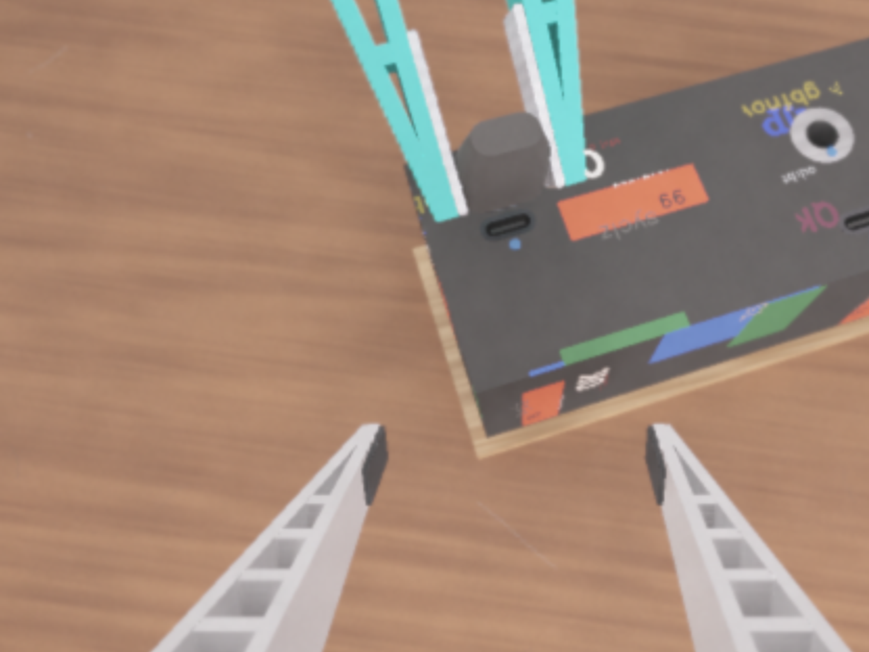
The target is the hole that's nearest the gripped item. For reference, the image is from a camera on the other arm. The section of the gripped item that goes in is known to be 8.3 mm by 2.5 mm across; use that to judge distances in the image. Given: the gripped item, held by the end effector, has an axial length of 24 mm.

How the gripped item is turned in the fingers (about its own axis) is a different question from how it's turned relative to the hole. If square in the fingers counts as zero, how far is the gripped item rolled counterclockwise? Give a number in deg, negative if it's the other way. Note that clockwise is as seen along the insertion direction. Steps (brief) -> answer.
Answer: Across its lower end, its midline runs from (477, 210) to (520, 198)
Square in the fingers, that would run from (477, 210) to (520, 198)
So it's rolled about 0°
Final answer: 0
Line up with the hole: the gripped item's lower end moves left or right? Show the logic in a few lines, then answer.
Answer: Lower end at (499, 204), hole at (508, 225)
Gap along the axis ≈ 6.5 mm
Pushed straight in, it lands at (500, 222)
Its miss has a component of 7.8 px left
Scale that way ≈ 5.33 px/mm
Offset = 7.8 / 5.33 = 1.5 mm
Final answer: Right
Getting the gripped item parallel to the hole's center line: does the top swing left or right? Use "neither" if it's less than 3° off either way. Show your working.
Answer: Lower end at (499, 204)
20 mm back along its center line: (505, 148)
If it were straight, that would be at (494, 135)
The difference has a component of 9.5 px right
At about 6.61 px/mm, that's 9.5 / 6.61 = 1.4 mm
Its top leans asin(1.4 / 20) = 4° that way, so its lower end points left
Final answer: Left
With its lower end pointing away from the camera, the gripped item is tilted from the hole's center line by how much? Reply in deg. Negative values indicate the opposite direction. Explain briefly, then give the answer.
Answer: Lower end at (499, 204)
20 mm back along its center line: (505, 148)
If it were straight, that would be at (494, 135)
The difference has a component of 12.5 px towards the camera
At about 5.7 px/mm, that's 12.5 / 5.7 = 2.2 mm
Its top leans asin(2.2 / 20) = 6° that way, so its lower end points away from the camera
Final answer: 6
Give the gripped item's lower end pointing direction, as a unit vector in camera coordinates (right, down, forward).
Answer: [-0.10, 0.18, 0.98]
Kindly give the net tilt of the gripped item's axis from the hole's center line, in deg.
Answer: 8°
